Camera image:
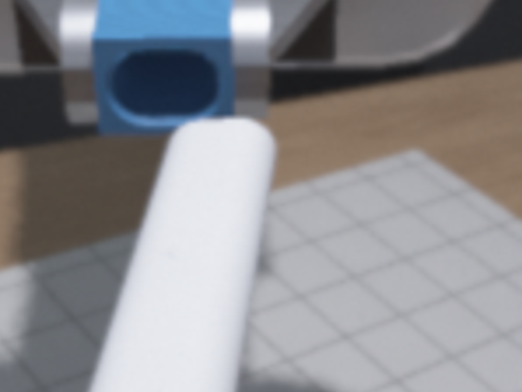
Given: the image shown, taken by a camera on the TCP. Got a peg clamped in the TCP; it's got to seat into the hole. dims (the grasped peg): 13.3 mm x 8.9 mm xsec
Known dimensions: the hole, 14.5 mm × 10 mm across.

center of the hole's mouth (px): (164, 86)
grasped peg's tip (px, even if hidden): (222, 149)
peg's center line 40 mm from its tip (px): (173, 349)
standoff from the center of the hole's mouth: 14.9 mm
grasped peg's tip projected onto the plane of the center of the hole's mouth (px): (222, 95)
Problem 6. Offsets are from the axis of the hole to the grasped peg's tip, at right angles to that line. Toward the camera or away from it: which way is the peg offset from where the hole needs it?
Away
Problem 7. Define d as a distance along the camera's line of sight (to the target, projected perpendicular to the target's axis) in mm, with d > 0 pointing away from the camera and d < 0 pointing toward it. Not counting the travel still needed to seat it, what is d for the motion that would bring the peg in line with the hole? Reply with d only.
-0.9
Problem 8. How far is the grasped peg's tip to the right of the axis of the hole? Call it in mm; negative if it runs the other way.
7.7
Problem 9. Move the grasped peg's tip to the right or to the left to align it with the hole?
left
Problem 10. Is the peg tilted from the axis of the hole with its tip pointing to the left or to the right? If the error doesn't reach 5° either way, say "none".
right
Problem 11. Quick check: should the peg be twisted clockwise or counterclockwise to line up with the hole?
clockwise
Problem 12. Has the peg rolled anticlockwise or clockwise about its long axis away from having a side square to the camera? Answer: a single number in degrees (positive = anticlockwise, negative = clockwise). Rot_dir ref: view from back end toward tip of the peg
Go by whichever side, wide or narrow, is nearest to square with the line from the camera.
20
